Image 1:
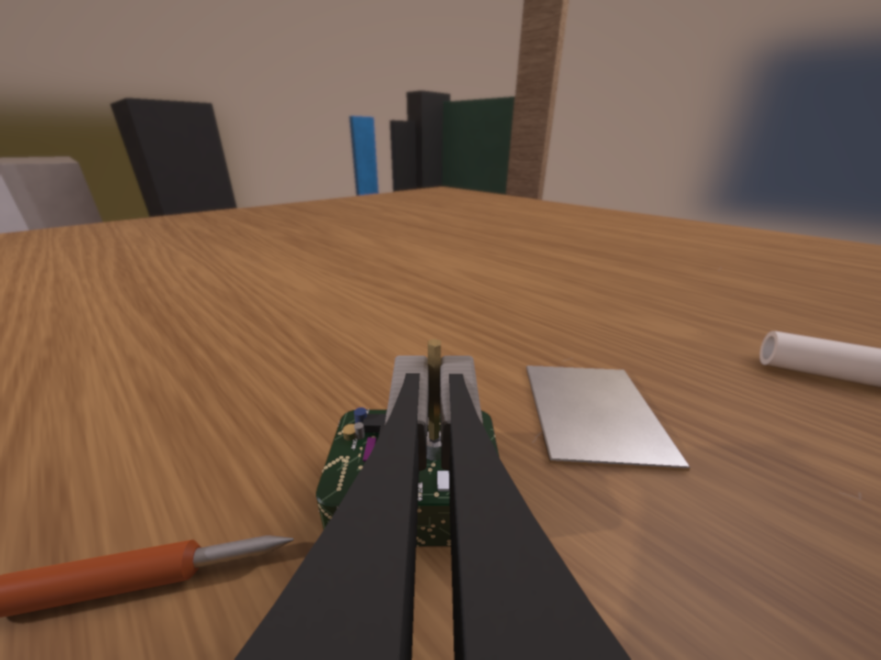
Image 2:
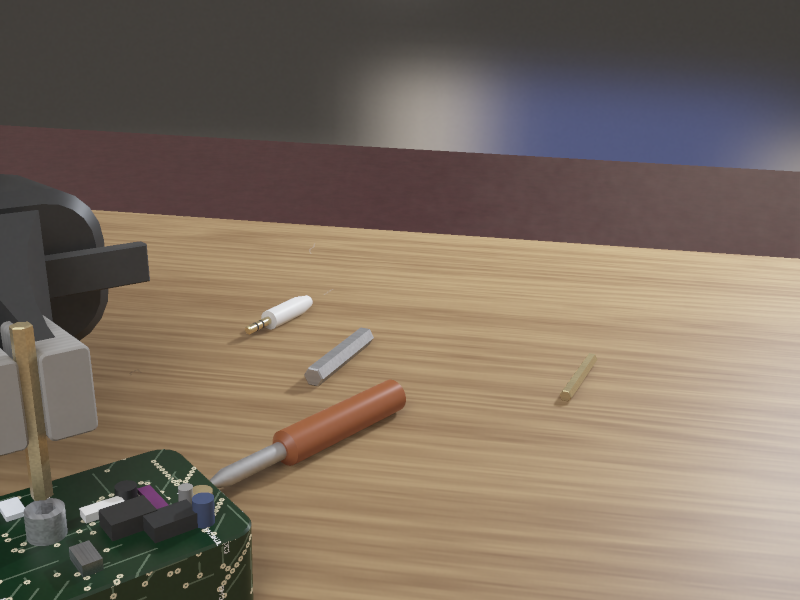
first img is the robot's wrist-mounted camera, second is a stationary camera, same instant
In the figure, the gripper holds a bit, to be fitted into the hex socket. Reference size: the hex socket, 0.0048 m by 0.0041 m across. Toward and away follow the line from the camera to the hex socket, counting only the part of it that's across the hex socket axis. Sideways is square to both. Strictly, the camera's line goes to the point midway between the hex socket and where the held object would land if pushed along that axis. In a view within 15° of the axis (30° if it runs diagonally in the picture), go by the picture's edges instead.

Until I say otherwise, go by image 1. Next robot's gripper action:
Shift the bit 1.2 mm farther from the camera. Then push it straight in.
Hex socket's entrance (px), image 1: (434, 438)
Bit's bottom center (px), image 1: (434, 436)
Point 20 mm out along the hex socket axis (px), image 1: (434, 393)
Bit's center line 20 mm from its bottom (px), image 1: (434, 391)
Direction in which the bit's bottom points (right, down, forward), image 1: [-0.01, 0.87, 0.50]
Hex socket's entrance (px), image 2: (44, 508)
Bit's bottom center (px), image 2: (42, 496)
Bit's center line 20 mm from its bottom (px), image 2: (31, 409)
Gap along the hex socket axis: 2.3 mm
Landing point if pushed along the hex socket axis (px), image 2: (43, 505)
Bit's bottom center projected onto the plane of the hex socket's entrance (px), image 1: (434, 440)
